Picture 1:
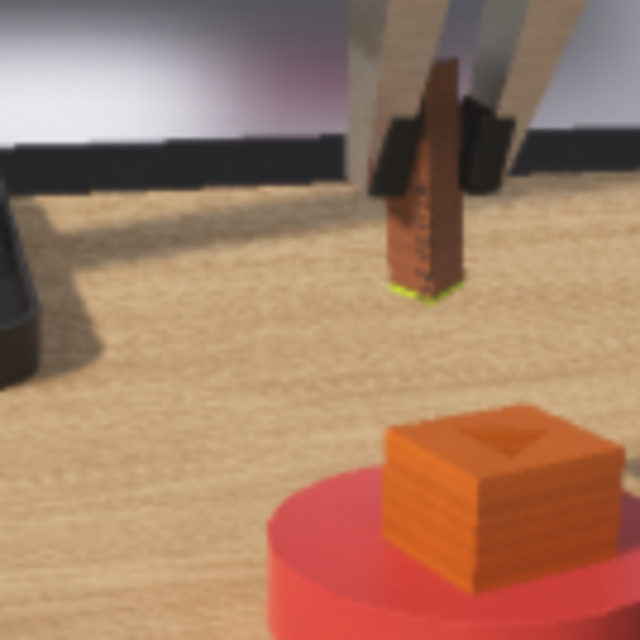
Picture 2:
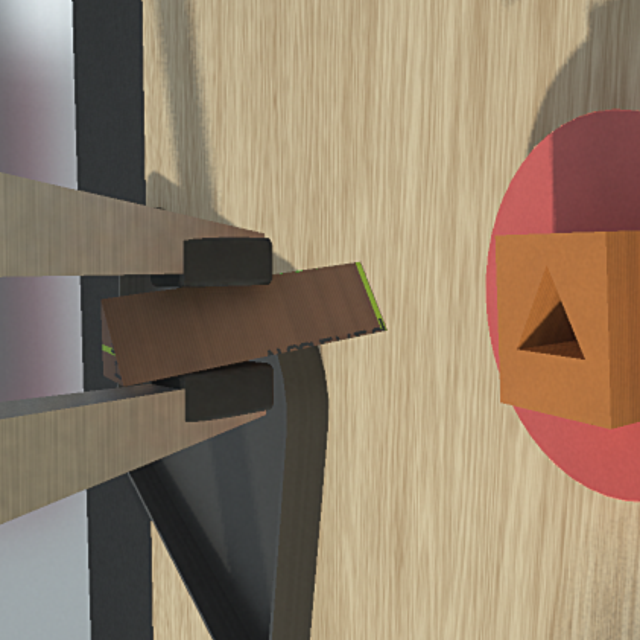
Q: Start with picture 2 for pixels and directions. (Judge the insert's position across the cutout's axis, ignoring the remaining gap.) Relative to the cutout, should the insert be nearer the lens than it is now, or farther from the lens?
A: Nearer
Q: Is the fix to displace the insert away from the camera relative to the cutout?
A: No
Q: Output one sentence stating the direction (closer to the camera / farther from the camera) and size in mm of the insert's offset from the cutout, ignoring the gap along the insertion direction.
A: The insert is 28.1 mm farther from the camera.
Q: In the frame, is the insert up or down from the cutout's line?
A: It's up from the line in the frame.
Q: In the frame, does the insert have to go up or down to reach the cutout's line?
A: It has to go down in the frame.
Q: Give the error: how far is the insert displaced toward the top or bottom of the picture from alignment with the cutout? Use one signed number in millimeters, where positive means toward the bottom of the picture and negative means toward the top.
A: -6.5 mm
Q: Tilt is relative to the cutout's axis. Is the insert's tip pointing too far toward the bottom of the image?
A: No
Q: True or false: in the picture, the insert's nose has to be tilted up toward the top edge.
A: False
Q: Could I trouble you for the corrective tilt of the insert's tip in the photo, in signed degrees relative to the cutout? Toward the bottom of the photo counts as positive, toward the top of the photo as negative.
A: +5°
